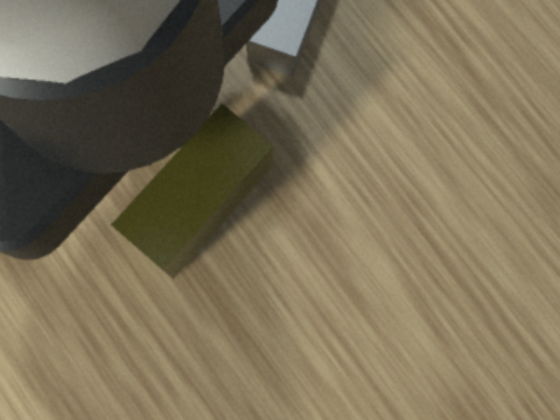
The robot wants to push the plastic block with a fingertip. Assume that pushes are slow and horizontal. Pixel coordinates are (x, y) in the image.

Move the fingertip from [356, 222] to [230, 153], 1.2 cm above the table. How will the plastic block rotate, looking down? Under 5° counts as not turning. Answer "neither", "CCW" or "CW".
CCW
